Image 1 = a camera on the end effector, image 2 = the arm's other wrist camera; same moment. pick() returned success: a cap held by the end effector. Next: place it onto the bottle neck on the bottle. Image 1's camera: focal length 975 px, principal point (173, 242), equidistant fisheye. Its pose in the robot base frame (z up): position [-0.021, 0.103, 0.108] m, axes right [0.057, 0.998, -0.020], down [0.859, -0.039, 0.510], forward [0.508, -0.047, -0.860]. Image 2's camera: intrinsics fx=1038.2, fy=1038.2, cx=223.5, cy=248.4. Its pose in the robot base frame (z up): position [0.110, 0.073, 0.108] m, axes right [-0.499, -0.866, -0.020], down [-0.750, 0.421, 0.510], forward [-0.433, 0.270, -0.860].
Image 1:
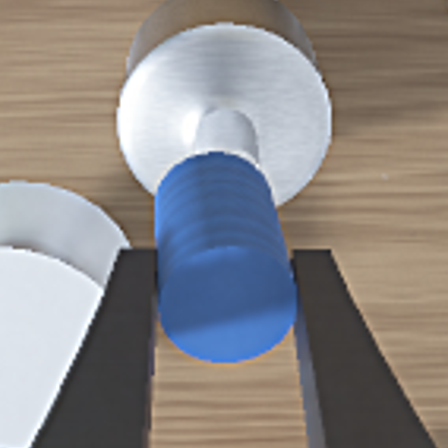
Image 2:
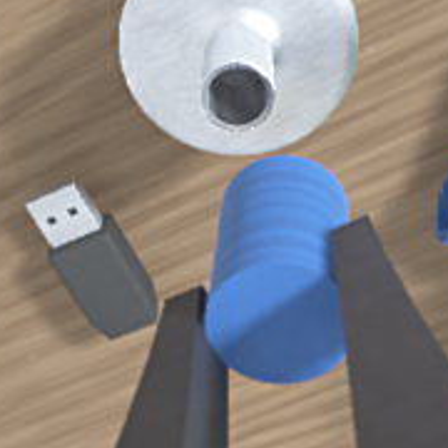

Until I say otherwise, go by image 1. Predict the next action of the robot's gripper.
Swing the cap's tail end 3° to the left, pivoting on its leading end. Move the cap 2.6 mm to the right and 8.9 mm further from the camera. Then slide it straight on.
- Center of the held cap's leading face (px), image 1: (213, 204)
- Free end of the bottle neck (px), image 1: (228, 178)
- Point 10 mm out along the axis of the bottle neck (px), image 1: (230, 206)
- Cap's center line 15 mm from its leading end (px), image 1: (221, 257)
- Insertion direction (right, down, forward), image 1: [0.02, -0.51, 0.86]
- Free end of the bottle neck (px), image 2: (237, 97)
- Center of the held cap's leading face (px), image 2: (284, 210)
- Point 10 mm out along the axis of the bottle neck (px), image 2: (236, 122)
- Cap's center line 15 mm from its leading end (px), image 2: (281, 270)
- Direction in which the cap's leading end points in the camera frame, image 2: [0.07, -0.53, 0.84]
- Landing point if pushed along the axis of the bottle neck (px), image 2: (279, 134)
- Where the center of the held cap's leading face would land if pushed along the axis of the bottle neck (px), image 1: (211, 133)
